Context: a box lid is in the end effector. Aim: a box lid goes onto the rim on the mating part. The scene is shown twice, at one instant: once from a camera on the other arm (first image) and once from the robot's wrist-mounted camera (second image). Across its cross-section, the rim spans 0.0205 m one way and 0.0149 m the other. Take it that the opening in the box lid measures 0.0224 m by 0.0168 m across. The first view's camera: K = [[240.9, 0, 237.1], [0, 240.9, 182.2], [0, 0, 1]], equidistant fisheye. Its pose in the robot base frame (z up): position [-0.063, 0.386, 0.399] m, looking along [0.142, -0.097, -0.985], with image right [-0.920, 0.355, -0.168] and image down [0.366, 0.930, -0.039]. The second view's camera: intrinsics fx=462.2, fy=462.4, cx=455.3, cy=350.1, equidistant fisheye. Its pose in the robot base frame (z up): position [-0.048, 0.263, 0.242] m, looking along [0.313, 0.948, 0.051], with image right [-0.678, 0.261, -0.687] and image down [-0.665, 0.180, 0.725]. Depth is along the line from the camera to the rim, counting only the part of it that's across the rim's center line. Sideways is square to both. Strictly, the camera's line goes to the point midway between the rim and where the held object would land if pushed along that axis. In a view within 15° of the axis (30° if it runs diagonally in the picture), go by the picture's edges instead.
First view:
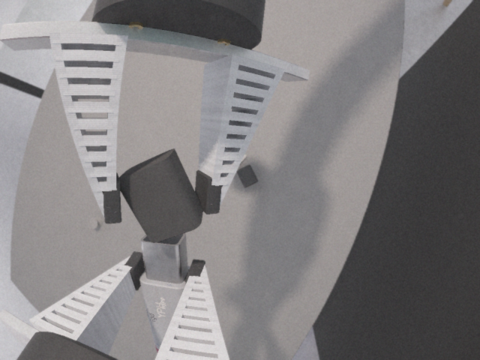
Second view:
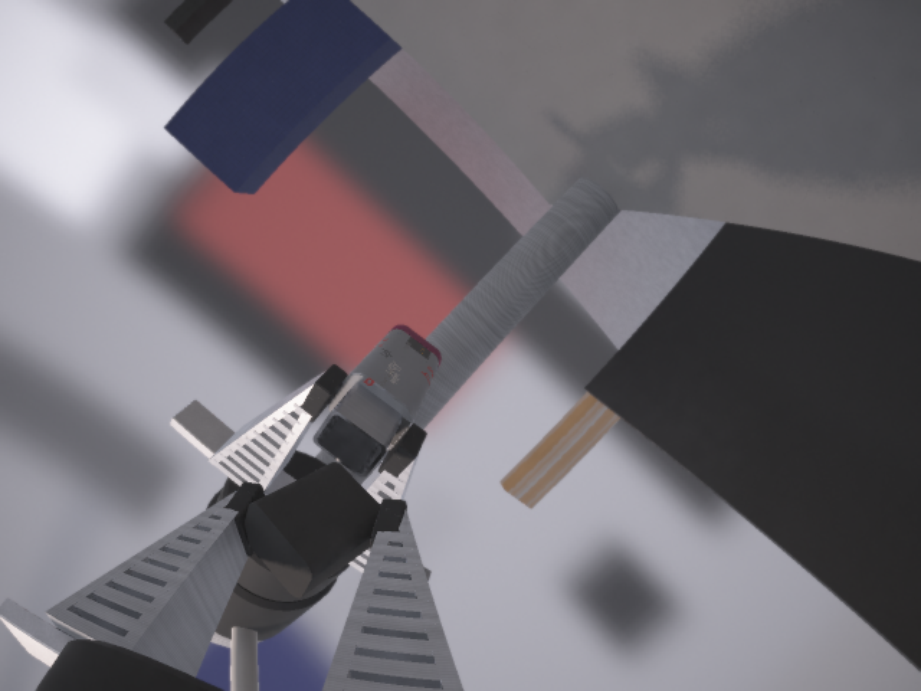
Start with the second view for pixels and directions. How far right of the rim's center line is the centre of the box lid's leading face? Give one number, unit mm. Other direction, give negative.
9.9

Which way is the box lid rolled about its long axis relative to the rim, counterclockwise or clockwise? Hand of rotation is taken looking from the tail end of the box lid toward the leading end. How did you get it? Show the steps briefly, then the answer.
Across its leading end, its midline runs from (324, 475) to (381, 534)
Matched to the rim, that would run from (326, 473) to (379, 537)
So it's rolled about 6° counterclockwise
Answer: counterclockwise

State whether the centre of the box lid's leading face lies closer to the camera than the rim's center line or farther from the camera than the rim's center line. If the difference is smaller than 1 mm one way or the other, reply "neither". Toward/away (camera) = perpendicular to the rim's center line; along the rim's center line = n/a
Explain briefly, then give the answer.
The second view: leading end at (352, 504), rim at (348, 445)
The first view: leading end at (177, 224), rim at (163, 237)
Let g be the gap along the axis, d the offset away from the second view's camera, and s the offset to the right in the second view
s ≈ 9.9 mm
In the second view it looks 14.4 mm out along the axis: 0.58 g + 0.81 d - 0.05 s = 14.4
In the first view it looks 4.9 mm out along the axis: 0.9 g - 0.41 d - 0.12 s = 4.9
Solving: g = 11.4 mm, d = 10.2 mm
Answer: farther

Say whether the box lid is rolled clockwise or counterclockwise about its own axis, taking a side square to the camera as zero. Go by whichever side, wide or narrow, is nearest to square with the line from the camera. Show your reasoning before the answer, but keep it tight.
Across its leading end, its midline runs from (324, 475) to (381, 534)
Square to the camera, that would run from (329, 469) to (375, 539)
So it's rolled about 17° counterclockwise
Answer: counterclockwise

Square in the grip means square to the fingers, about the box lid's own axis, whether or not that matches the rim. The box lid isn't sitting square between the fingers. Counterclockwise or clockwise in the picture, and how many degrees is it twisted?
Clockwise, 31°

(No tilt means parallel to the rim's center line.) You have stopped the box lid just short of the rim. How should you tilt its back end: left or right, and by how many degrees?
Right, 23°

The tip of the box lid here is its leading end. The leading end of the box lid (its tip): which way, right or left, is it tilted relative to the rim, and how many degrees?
Right, 23°
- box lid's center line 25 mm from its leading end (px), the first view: (150, 174)
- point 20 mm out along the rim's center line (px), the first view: (160, 198)
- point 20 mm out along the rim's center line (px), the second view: (324, 480)
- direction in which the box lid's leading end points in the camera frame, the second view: [0.51, -0.19, 0.84]
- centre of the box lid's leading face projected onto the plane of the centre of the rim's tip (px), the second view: (363, 483)
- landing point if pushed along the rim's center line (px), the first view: (178, 247)

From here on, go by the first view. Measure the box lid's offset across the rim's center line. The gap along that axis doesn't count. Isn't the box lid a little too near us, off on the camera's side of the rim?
Yes
